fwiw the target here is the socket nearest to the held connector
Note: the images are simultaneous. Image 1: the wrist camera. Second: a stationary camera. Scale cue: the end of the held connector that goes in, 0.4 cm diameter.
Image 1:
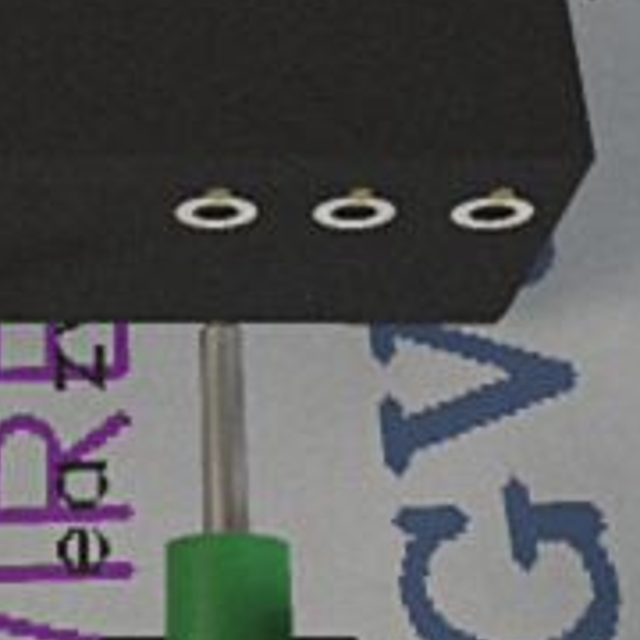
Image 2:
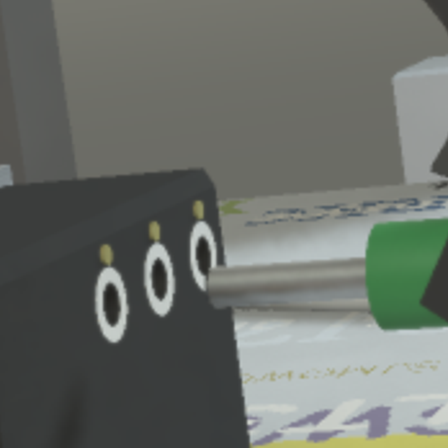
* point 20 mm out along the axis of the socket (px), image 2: [299, 291]
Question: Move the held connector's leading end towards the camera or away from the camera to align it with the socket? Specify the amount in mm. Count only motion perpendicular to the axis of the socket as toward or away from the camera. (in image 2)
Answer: 0.2 mm away
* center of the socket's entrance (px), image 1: [216, 212]
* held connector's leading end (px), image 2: [209, 287]
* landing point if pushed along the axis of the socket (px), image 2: [109, 295]
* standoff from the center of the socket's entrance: 10.8 mm
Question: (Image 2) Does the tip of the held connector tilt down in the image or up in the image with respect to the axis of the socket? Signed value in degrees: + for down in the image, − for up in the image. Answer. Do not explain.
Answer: -0.5
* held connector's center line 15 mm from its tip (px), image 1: [225, 506]
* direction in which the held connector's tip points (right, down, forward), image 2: [-0.93, 0.06, 0.36]
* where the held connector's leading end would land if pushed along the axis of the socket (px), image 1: [216, 208]
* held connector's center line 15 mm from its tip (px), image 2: [353, 278]
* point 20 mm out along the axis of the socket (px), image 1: [224, 437]
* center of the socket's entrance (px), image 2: [111, 304]
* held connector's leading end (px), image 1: [220, 325]
